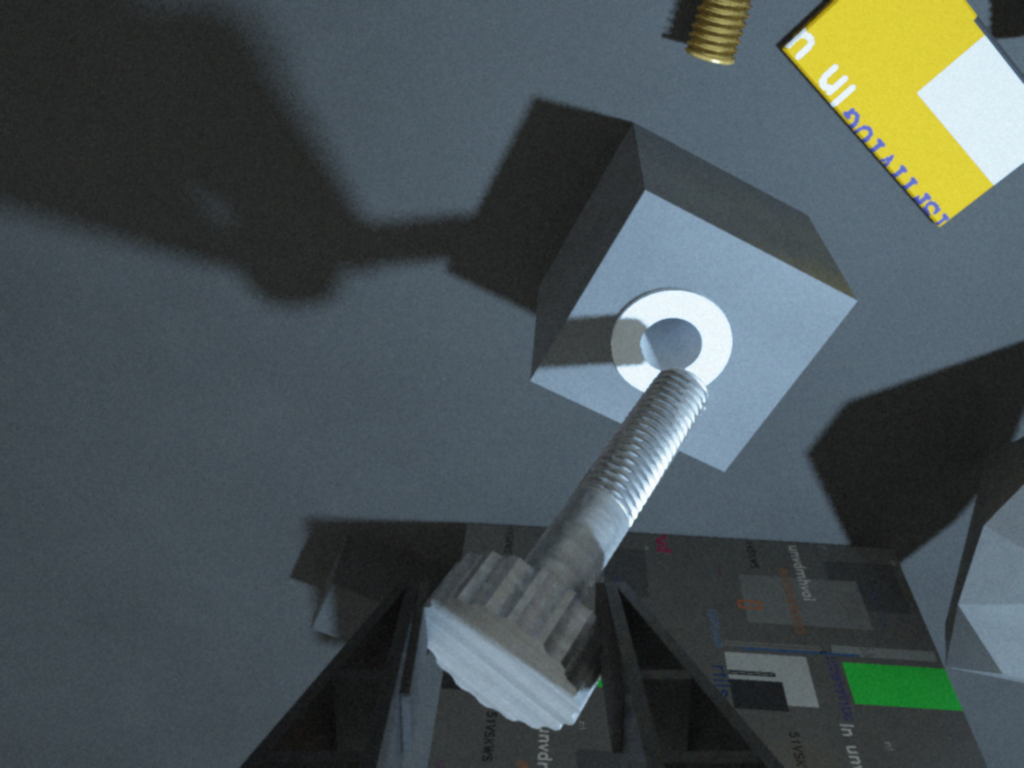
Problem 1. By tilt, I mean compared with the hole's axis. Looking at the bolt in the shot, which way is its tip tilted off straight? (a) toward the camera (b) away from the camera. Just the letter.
a
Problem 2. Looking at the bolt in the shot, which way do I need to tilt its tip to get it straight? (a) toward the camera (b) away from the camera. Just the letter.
b
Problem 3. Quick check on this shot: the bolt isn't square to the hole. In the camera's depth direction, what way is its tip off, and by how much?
Toward the camera, 4°
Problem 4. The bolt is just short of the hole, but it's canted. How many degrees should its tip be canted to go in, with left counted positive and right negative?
+29°
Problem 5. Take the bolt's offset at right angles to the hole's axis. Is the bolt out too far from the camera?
Yes
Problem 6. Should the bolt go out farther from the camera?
No
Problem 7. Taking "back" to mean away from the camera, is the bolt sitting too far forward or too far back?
too far back
